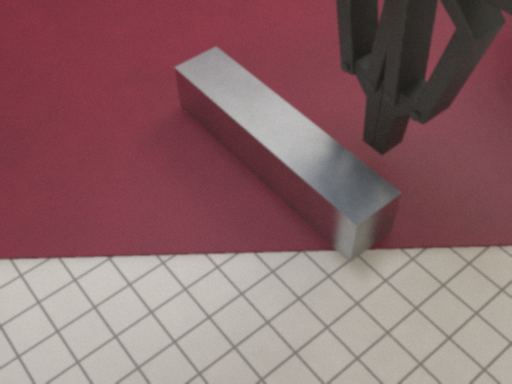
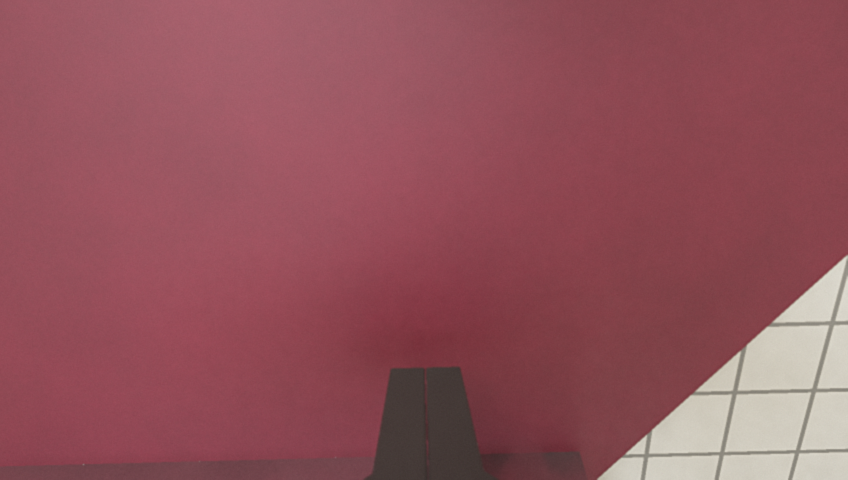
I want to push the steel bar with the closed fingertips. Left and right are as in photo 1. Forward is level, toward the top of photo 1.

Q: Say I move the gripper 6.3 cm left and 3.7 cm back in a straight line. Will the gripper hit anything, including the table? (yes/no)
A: yes
